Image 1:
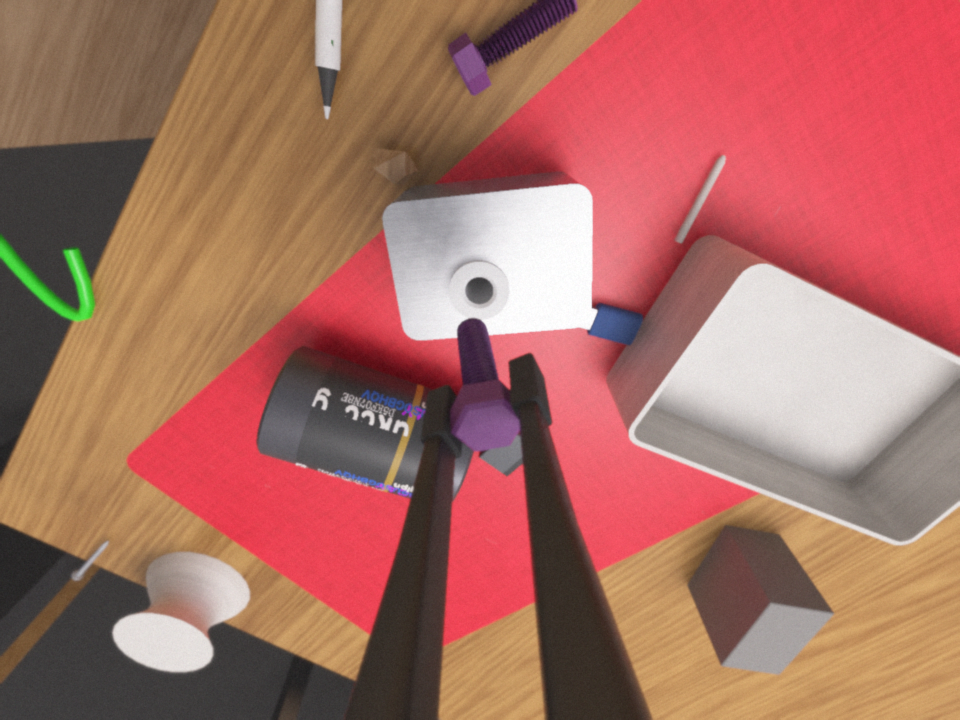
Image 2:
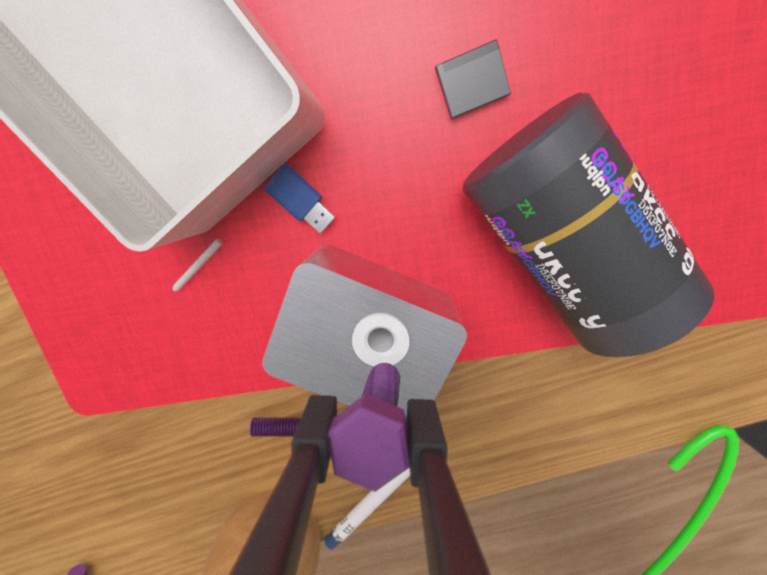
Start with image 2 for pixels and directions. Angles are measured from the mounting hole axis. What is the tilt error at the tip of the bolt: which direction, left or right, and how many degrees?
Right, 3°

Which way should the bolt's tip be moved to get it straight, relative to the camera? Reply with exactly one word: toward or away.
toward

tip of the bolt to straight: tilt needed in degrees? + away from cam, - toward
-11°

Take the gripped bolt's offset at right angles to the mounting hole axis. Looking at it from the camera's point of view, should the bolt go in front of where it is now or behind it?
behind

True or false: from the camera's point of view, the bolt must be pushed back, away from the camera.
True

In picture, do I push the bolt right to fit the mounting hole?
No
